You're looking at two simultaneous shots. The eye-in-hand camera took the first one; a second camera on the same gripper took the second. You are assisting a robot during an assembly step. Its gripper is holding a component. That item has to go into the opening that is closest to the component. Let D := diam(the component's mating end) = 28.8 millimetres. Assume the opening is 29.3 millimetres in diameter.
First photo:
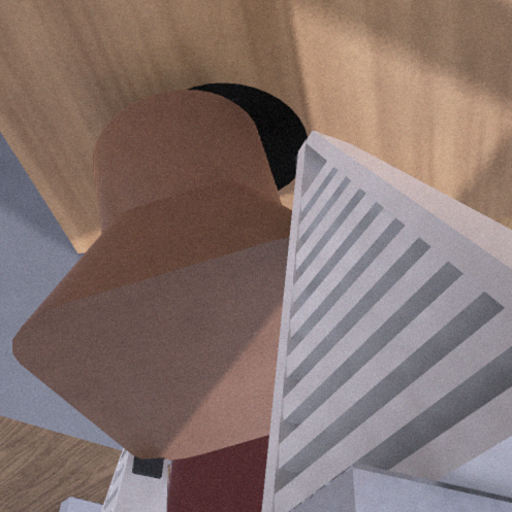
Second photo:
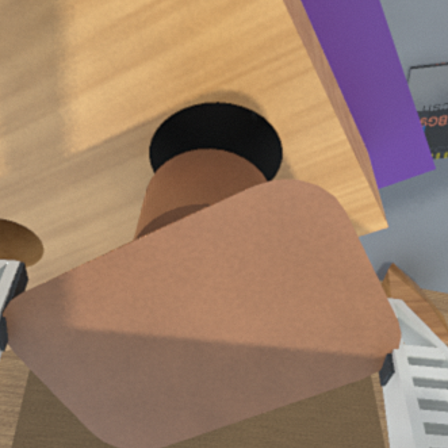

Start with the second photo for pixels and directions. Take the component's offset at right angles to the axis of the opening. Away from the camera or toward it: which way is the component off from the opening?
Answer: away

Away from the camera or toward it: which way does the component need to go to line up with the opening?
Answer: toward

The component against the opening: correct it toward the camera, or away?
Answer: toward the camera

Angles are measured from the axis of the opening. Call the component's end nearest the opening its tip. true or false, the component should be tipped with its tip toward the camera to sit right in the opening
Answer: true

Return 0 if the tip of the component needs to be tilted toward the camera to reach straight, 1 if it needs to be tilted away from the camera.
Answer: 0

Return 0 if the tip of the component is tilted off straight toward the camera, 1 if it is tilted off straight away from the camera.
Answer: 1

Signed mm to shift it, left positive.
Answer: -2 mm

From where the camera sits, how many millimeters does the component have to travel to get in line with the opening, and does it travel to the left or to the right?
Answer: 2 mm, to the right
